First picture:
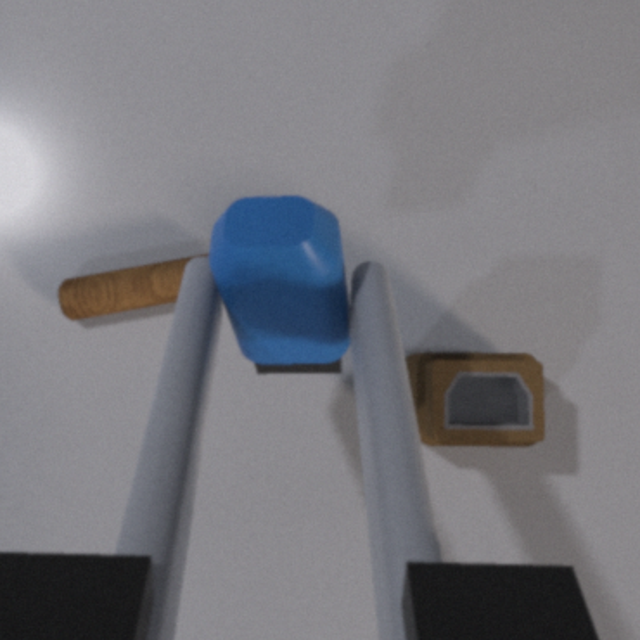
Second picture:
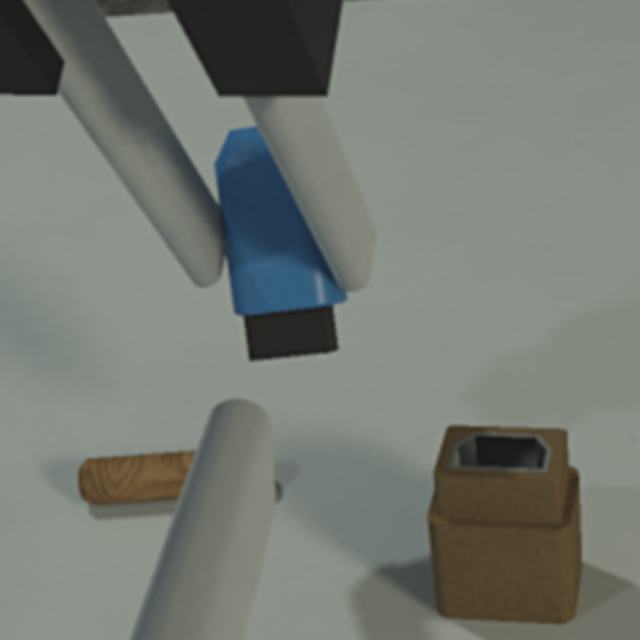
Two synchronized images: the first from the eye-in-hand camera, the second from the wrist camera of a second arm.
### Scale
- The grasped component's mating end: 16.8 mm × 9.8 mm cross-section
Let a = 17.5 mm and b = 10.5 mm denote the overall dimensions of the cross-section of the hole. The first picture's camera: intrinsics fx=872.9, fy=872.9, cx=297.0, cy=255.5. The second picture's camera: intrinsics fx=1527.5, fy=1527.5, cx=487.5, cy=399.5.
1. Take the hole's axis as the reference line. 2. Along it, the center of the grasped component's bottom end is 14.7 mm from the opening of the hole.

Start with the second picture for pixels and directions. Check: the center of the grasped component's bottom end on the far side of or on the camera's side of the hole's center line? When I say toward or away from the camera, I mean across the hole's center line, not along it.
far side

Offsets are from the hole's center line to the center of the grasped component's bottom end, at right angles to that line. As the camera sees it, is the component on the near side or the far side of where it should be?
the far side

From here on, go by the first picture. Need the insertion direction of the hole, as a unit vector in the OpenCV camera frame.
[-0.01, 0.13, 0.99]

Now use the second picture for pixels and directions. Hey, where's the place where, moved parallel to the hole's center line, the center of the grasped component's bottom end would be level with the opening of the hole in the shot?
(306, 417)

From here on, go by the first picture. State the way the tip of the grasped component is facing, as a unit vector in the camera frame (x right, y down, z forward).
[0.11, 0.56, 0.82]

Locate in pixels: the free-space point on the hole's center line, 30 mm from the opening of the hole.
(526, 406)

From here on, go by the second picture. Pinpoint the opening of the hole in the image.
(501, 451)

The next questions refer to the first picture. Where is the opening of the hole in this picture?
(488, 400)

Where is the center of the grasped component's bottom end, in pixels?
(300, 352)

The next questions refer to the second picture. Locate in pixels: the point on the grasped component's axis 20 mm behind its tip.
(284, 254)

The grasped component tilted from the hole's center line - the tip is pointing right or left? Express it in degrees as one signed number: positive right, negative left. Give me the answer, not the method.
0.8

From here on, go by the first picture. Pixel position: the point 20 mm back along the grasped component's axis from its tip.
(288, 301)

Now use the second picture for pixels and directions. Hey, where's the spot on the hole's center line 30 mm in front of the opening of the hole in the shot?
(492, 317)

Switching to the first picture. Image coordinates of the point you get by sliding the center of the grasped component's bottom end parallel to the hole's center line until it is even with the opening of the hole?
(299, 353)

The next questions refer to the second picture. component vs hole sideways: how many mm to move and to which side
37.6 mm, right

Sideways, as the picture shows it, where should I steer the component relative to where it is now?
Further right

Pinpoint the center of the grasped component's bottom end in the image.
(297, 355)

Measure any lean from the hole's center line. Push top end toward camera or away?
toward

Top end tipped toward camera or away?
away
